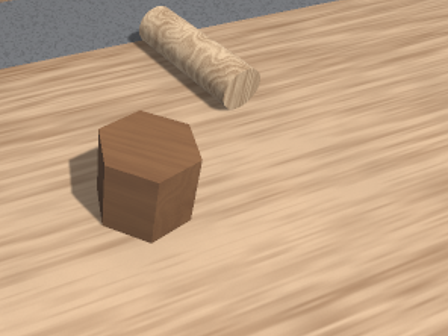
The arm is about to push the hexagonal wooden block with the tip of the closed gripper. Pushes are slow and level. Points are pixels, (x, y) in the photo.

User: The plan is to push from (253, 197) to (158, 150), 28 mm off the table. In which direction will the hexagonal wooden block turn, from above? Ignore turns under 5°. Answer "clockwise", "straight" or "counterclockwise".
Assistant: counterclockwise
